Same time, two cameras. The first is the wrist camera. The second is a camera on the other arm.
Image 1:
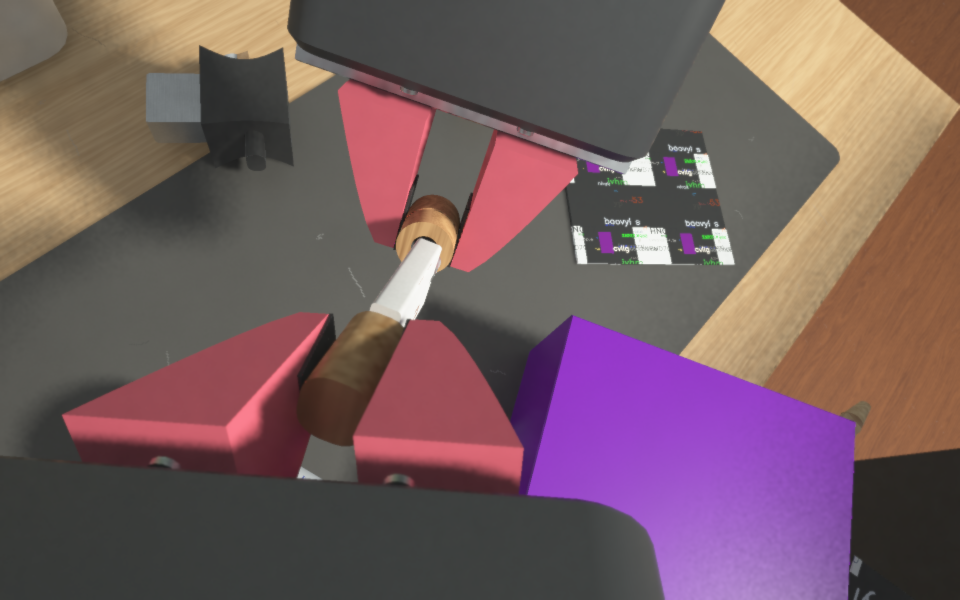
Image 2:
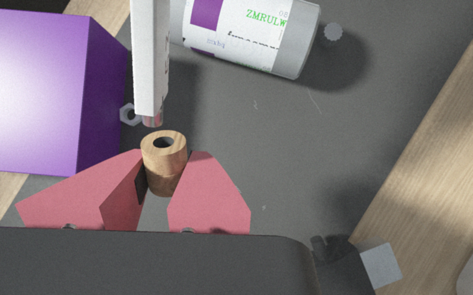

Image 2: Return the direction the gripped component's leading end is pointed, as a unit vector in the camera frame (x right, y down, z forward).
[-0.16, 0.80, 0.58]

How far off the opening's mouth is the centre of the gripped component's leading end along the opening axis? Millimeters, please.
11 mm

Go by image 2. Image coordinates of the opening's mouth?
(163, 142)

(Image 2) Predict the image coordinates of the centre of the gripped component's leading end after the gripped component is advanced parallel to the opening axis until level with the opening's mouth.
(156, 145)

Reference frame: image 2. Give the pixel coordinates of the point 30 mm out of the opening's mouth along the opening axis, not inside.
(153, 72)

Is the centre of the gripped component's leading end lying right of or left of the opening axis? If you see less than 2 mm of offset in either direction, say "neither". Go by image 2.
left

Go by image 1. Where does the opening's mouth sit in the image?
(424, 248)

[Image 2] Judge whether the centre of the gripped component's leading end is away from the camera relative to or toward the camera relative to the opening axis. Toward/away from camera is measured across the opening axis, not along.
toward

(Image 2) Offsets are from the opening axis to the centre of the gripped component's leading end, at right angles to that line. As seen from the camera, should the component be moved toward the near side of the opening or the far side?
far

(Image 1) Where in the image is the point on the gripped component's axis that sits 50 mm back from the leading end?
(371, 352)

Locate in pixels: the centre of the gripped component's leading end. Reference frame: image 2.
(152, 122)

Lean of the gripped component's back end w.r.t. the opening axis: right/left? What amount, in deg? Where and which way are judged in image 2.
right, 7 degrees

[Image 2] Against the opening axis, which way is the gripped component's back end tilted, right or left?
right

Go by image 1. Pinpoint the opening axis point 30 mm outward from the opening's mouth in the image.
(408, 297)

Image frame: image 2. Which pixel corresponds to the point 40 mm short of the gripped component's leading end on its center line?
(152, 10)

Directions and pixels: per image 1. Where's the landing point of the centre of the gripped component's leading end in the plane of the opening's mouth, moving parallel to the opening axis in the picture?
(433, 243)

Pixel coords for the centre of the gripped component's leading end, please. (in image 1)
(428, 259)

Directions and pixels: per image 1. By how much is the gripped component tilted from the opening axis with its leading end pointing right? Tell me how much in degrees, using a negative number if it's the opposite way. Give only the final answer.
7

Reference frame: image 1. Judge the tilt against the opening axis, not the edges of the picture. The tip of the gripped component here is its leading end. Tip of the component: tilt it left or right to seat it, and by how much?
Left by 7°
